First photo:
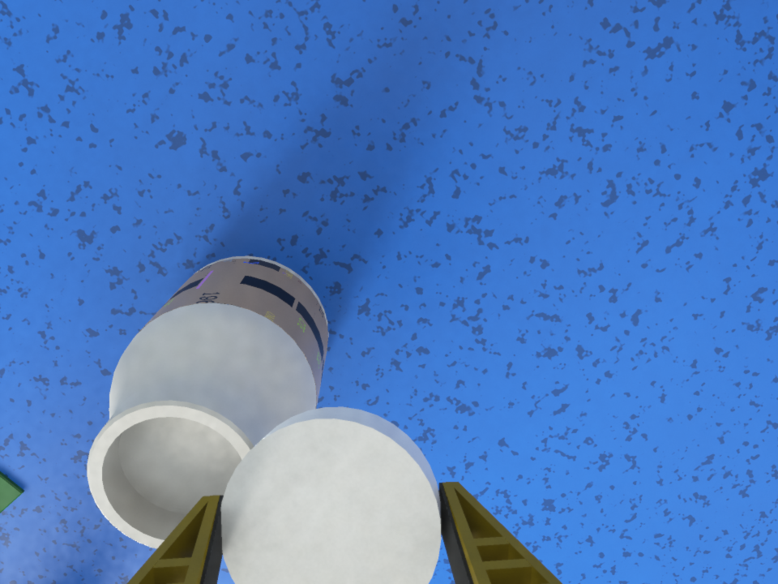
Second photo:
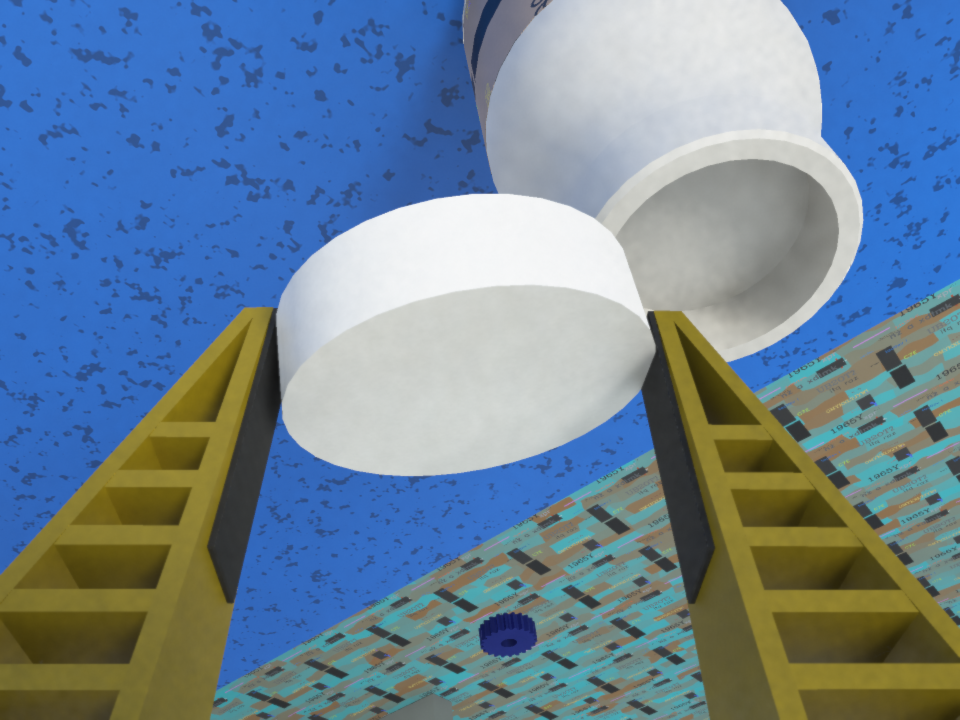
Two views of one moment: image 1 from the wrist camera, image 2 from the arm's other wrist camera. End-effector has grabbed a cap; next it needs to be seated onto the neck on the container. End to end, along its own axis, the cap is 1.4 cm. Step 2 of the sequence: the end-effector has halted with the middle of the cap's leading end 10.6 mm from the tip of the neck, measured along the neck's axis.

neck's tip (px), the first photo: [175, 481]
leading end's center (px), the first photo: [337, 508]
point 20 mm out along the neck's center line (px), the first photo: [150, 530]
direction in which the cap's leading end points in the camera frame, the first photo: [0.07, -0.02, 1.00]
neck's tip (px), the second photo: [719, 266]
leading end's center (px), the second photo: [456, 314]
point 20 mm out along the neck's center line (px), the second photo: [762, 347]
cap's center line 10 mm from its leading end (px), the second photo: [467, 372]
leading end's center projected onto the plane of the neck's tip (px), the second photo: [451, 272]
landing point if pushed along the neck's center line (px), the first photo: [340, 484]
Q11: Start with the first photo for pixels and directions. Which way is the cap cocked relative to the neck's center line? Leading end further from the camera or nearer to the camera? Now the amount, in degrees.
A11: further, 14°
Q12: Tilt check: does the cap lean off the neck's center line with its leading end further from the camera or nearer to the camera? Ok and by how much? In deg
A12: further, 14°
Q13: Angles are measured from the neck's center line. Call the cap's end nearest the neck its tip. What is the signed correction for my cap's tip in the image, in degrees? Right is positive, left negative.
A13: -10°
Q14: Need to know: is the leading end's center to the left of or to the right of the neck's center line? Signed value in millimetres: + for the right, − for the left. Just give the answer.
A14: 42.2
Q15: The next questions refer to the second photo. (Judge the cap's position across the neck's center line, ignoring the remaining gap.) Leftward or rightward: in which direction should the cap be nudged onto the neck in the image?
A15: Rightward
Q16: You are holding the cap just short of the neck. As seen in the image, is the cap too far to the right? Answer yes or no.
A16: No
